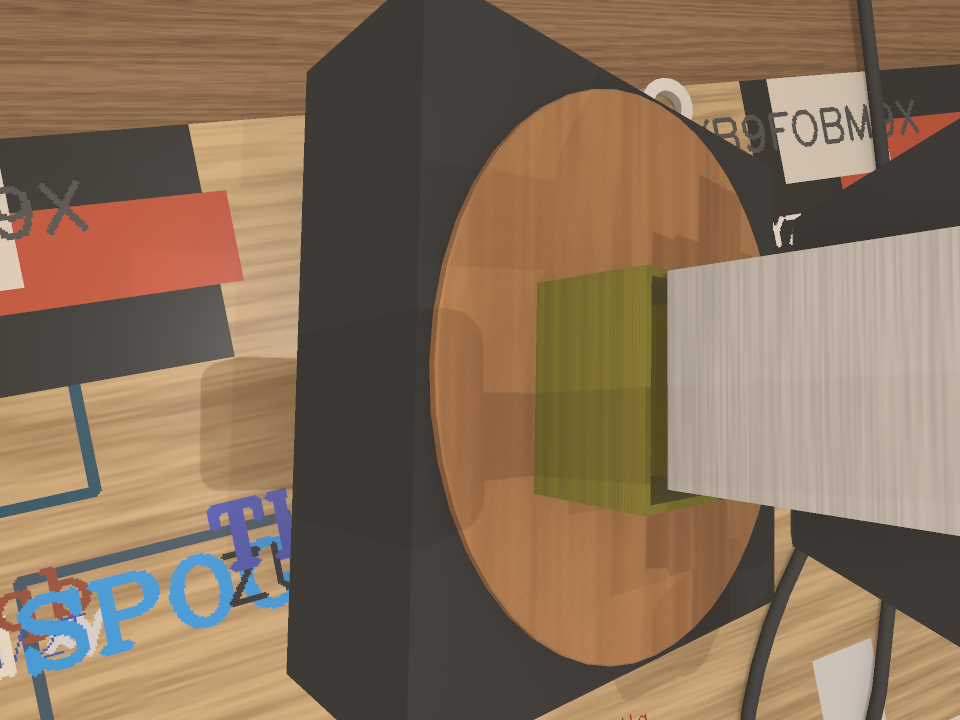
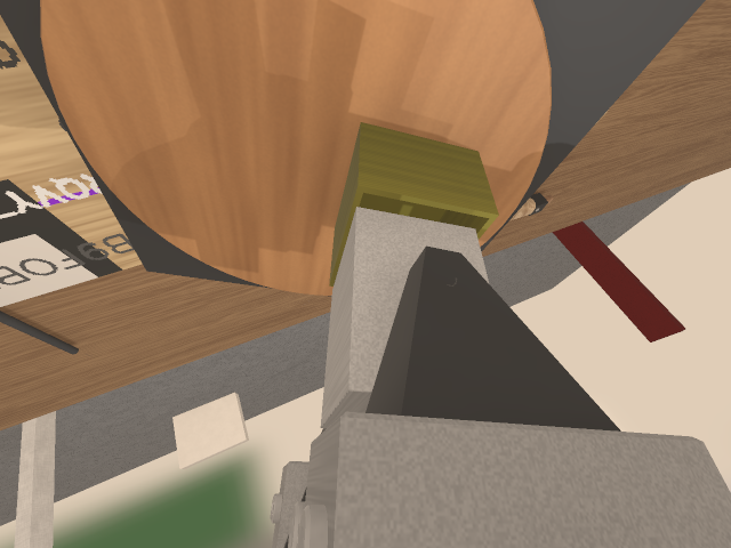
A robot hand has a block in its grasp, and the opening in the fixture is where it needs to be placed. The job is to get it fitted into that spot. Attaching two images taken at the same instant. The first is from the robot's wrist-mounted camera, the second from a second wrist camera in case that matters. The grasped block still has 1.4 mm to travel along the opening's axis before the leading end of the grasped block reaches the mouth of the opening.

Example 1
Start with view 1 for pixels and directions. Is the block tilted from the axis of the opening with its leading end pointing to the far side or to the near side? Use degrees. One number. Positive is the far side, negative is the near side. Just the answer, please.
0
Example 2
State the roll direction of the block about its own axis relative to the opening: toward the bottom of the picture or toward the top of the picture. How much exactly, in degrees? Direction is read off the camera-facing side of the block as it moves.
Down, 1°
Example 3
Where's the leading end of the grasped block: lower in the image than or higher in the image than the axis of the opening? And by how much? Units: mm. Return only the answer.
Higher, 2 mm
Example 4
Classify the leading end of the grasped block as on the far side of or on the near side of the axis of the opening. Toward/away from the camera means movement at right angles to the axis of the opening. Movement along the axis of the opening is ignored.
Far side
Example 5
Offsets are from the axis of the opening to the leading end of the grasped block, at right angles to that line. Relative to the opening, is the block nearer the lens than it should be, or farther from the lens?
Farther
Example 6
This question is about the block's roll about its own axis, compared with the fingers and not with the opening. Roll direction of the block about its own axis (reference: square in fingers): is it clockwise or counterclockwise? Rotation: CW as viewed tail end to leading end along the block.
Counterclockwise
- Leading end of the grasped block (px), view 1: (711, 380)
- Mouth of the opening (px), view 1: (699, 390)
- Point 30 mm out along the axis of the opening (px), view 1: (907, 393)
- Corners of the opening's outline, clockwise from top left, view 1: (651, 275), (739, 296), (739, 488), (650, 505)
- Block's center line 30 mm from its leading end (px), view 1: (922, 381)
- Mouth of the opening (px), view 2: (401, 256)
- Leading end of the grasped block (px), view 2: (394, 263)
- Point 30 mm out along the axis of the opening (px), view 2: (408, 370)
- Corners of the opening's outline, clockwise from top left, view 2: (363, 192), (489, 218), (425, 297), (334, 284)
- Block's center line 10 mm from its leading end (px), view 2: (395, 296)
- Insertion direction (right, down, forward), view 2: [0.01, -0.82, 0.57]
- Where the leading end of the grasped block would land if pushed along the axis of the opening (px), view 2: (393, 259)
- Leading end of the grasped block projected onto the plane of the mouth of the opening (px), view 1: (703, 380)
